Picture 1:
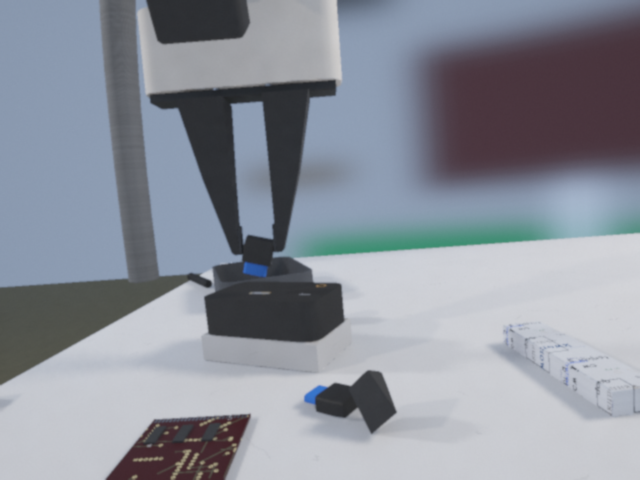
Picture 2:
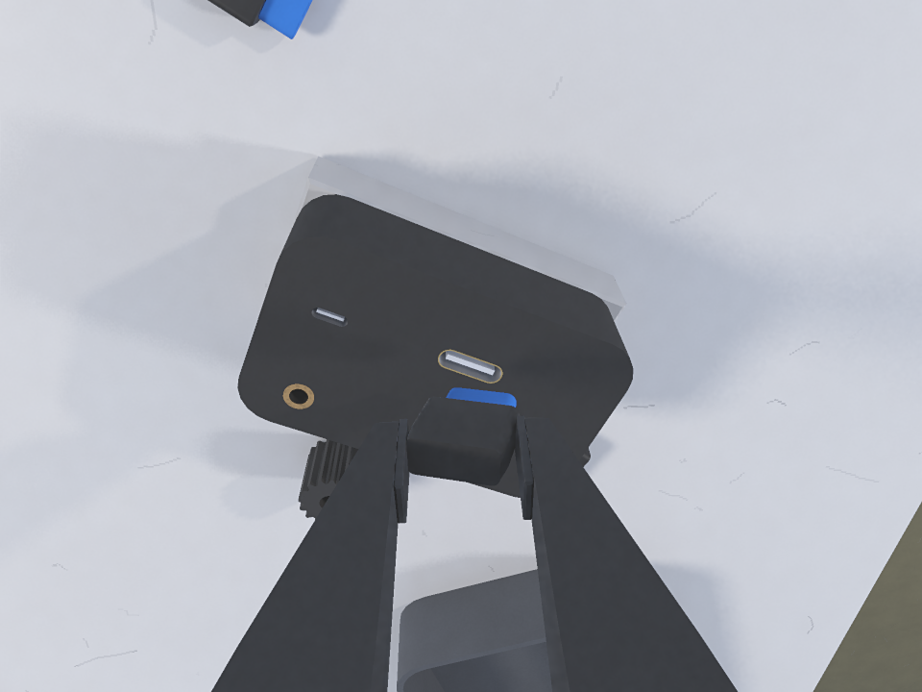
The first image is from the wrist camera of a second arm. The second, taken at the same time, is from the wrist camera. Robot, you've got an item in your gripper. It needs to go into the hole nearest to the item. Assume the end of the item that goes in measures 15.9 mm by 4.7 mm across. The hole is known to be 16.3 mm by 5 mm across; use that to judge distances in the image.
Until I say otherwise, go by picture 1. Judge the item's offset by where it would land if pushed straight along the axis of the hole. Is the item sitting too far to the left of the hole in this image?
Yes
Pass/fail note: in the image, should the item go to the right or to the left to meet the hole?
To the right
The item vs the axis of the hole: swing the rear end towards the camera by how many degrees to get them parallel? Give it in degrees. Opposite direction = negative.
-11
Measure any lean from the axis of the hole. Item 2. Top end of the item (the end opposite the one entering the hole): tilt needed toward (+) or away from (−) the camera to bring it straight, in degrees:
-11°
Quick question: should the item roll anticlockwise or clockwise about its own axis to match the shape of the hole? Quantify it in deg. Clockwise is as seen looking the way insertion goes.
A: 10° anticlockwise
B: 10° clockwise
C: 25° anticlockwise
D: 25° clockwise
D
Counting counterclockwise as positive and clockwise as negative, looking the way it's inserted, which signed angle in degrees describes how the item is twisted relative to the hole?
25°
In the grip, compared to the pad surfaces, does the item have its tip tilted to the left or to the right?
Left
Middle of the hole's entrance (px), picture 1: (259, 293)
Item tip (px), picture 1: (254, 274)
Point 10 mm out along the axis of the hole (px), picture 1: (258, 279)
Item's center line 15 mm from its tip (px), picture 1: (258, 254)
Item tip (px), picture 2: (482, 398)
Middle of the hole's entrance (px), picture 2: (470, 366)
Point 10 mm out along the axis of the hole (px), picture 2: (472, 390)
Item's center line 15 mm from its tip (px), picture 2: (466, 432)
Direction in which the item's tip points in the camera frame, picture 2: [0.26, -0.39, 0.88]
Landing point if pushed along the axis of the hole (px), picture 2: (479, 365)
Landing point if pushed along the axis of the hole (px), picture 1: (256, 293)
